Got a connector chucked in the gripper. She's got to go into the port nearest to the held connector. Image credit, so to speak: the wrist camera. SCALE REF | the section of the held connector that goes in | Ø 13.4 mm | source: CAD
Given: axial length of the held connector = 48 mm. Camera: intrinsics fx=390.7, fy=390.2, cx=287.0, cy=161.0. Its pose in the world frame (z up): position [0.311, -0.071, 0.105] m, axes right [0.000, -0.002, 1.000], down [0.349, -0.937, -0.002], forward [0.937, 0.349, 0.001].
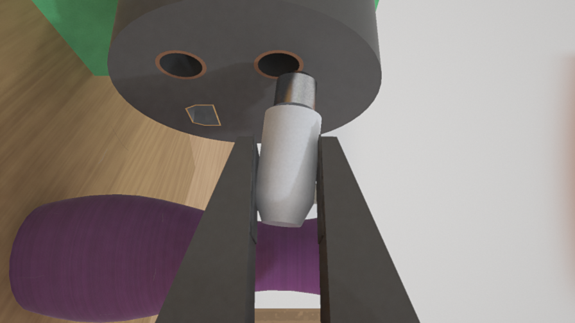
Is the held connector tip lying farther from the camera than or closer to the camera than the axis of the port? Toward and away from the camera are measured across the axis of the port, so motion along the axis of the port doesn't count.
closer

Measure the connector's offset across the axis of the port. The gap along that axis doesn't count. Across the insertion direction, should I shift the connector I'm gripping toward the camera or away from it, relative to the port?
I should shift it away from the camera.

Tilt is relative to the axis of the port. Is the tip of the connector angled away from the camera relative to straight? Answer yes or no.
no

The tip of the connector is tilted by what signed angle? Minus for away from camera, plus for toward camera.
+5°

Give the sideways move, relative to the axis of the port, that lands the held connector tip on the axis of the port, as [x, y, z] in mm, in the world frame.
[1.9, 0.0, -6.3]

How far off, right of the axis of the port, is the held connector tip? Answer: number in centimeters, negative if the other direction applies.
0.6

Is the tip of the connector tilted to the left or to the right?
The tip is tilted to the right.

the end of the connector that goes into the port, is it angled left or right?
right

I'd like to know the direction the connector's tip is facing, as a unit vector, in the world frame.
[-0.08, 0.99, 0.11]

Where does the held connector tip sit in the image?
(297, 77)

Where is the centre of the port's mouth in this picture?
(278, 65)

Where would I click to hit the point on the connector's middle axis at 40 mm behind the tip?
(284, 196)

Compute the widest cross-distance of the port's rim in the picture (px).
42 px

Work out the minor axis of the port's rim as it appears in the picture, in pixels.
24 px

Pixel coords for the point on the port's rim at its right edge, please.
(299, 65)

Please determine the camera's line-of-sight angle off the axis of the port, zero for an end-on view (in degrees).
56°

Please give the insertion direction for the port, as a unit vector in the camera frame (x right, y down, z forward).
[0.00, -0.94, 0.35]

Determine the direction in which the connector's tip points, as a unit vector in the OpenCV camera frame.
[0.11, -0.96, 0.27]

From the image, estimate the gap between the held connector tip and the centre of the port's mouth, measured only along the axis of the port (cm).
0.6 cm

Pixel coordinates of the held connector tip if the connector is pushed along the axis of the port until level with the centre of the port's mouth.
(297, 62)

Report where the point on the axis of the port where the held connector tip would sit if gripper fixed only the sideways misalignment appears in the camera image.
(278, 80)

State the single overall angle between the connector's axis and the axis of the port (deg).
8°
